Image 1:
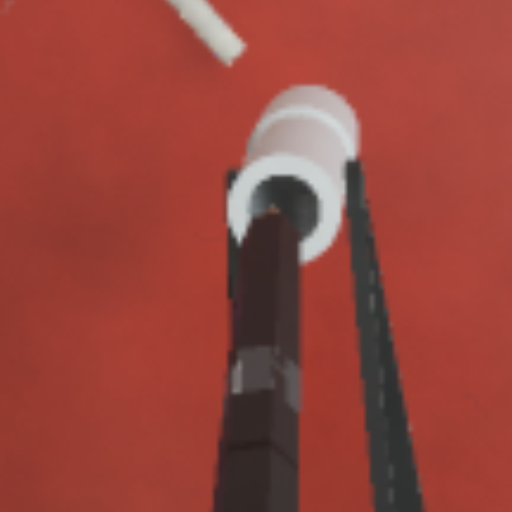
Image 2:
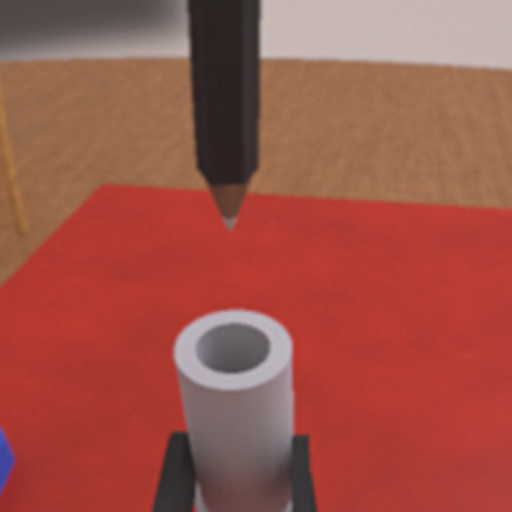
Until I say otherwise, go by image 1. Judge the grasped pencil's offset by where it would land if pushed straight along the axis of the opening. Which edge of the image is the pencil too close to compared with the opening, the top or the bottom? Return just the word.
top
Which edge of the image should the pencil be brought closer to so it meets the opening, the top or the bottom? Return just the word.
bottom
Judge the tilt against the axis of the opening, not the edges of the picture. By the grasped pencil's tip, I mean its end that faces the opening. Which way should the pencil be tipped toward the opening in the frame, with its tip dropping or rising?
dropping
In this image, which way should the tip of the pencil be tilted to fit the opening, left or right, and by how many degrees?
Right, 3 degrees
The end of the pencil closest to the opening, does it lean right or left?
It leans left.
